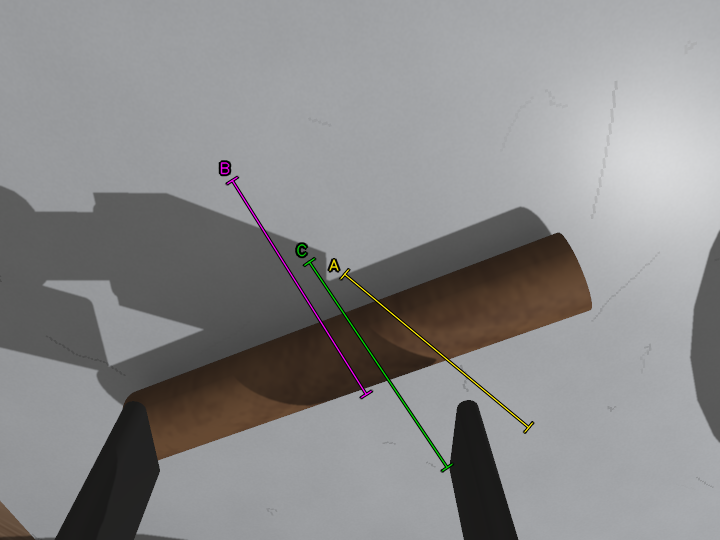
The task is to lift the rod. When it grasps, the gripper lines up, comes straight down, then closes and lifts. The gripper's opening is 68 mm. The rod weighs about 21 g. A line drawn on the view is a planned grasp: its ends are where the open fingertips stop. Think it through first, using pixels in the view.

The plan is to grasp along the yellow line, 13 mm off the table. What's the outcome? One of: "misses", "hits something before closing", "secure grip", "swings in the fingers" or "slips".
Open fingertips: (344, 274) and (528, 427)
Way in: clear.
The fingers overlap it by 6 mm from their tips.
They meet a corner or a slope.
That's too steep for friction to hold.
Answer: slips
